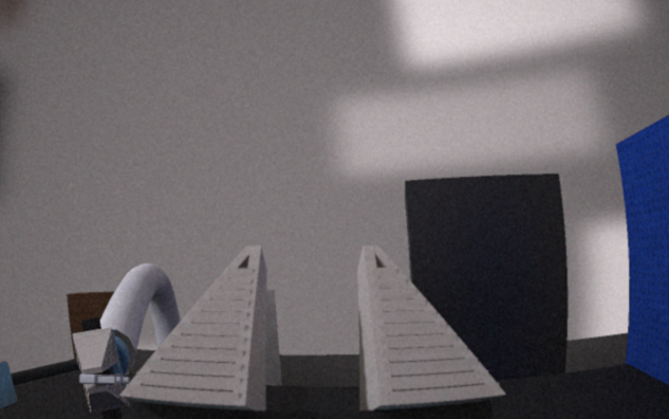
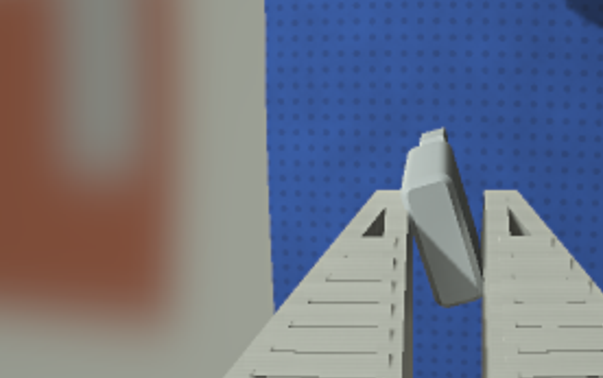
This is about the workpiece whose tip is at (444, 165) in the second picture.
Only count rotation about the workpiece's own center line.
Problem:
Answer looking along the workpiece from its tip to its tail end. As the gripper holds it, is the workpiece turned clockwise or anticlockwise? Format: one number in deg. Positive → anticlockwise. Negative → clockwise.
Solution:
-16
